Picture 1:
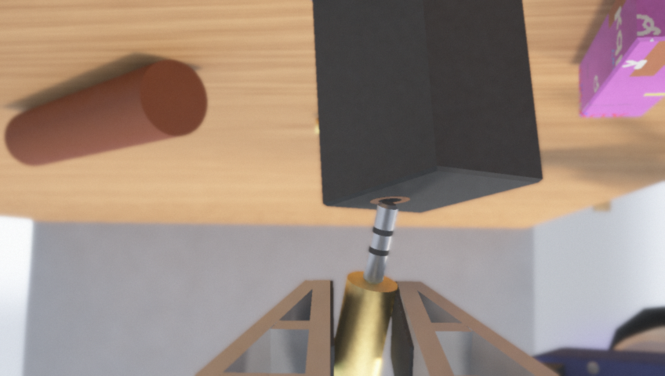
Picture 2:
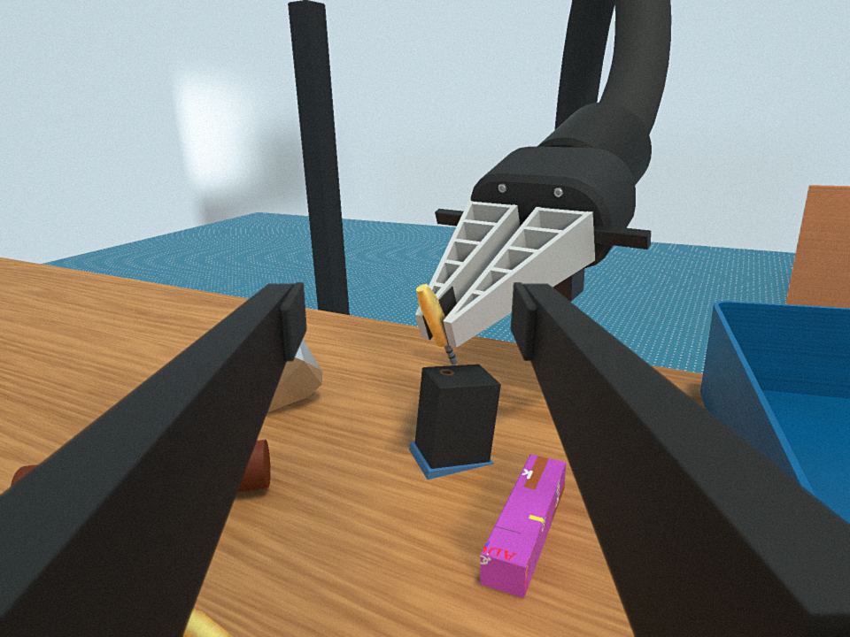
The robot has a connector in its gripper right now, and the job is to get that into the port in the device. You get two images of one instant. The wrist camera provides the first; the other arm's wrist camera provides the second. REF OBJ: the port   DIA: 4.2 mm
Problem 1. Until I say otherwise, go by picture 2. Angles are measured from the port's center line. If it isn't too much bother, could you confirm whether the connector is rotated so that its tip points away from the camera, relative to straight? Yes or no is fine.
Yes
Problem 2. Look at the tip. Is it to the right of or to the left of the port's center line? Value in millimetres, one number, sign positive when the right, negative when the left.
3.4
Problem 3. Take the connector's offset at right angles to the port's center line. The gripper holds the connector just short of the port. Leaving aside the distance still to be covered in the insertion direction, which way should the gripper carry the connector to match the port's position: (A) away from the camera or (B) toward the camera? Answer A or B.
B
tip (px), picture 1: (388, 203)
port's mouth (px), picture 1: (389, 200)
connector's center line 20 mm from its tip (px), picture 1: (365, 313)
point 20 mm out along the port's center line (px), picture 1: (397, 314)
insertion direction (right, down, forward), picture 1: [-0.05, -0.98, 0.20]
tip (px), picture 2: (454, 363)
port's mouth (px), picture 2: (446, 372)
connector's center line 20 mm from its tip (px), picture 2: (440, 330)
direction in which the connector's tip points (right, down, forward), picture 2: [0.35, 0.80, 0.49]
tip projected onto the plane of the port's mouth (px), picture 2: (454, 367)
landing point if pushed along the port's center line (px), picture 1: (387, 191)
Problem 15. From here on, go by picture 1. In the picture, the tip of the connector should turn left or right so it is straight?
left
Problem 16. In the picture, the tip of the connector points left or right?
right
